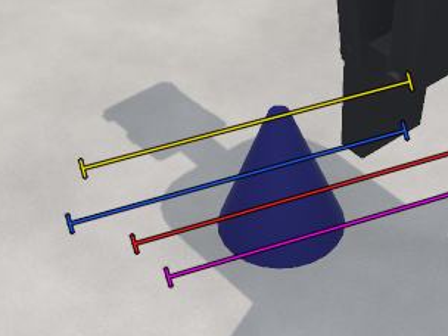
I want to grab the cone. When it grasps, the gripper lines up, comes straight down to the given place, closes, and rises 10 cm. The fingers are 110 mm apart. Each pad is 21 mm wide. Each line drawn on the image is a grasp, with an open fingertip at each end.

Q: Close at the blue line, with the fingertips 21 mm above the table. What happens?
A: It's held firmly, and lifts cleanly.
